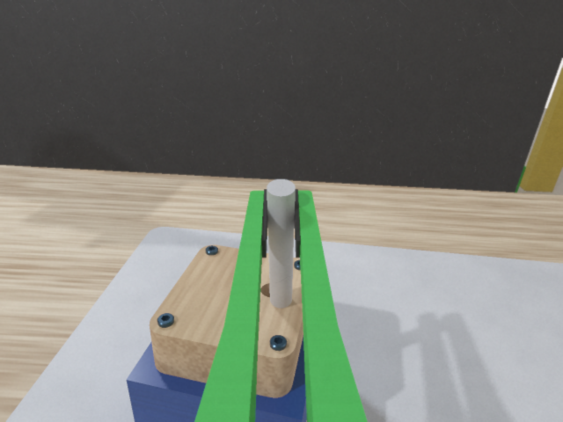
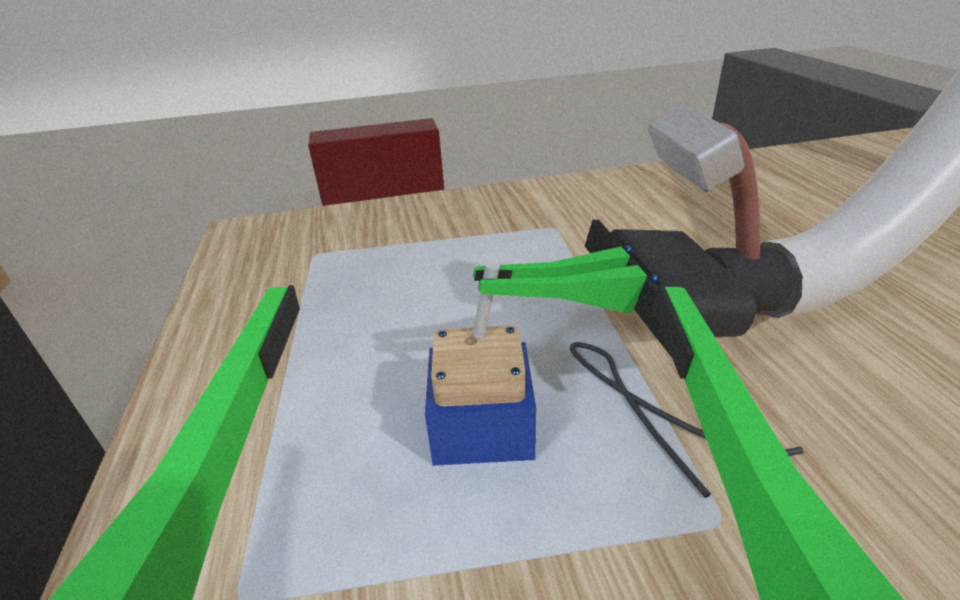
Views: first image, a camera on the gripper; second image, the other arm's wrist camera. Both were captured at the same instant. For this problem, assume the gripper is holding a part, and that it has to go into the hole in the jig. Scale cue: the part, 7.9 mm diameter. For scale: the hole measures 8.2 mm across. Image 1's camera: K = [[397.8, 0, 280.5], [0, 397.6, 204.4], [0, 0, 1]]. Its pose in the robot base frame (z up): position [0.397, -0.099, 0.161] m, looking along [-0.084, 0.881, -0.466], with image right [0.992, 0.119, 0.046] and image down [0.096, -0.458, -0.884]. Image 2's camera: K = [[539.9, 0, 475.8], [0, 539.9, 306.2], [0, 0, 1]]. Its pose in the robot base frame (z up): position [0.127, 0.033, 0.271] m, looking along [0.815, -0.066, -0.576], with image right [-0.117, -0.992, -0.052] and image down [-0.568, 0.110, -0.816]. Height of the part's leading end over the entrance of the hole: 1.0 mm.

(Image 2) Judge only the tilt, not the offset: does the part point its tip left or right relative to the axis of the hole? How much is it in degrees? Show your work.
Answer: Tip at [478, 334]
30 mm back along its center line: [486, 294]
If it were straight, that would be at [476, 294]
The difference has a component of 10.6 px right
At about 1.71 px/mm, that's 10.6 / 1.71 = 6.2 mm
Its top leans asin(6.2 / 30) = 12° that way, so its tip points left
So: 12° left
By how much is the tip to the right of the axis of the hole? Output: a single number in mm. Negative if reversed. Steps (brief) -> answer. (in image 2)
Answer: Tip at [478, 334], hole at [470, 341]
Gap along the axis ≈ 1.0 mm
Pushed straight in, it lands at [478, 335]
Its miss has a component of 8.2 px right
Scale that way ≈ 1.63 px/mm
Offset = 8.2 / 1.63 = 5.0 mm
So: +5.0
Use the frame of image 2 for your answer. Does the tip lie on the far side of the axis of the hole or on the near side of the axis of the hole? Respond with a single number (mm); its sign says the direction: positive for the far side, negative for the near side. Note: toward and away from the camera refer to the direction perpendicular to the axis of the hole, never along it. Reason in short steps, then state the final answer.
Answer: Image 2: tip at [478, 334], hole at [470, 341]
Image 1: tip at [281, 298], hole at [271, 290]
Let g be the gap along the axis, d the offset away from image 2's camera, and s the offset to the right in image 2
s ≈ 5.0 mm
In image 2 it looks 3.5 mm out along the axis: 0.78 g + 0.63 d - 0.01 s = 3.5
In image 1 it looks 3.5 mm across the axis (right is positive): 0.98 d - 0.18 s = 3.5
Solving: g = 0.9 mm, d = 4.5 mm
So: +4.5
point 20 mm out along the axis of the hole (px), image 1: [273, 245]
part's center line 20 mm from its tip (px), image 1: [281, 260]
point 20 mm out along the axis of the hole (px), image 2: [468, 314]
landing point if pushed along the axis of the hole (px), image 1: [280, 301]
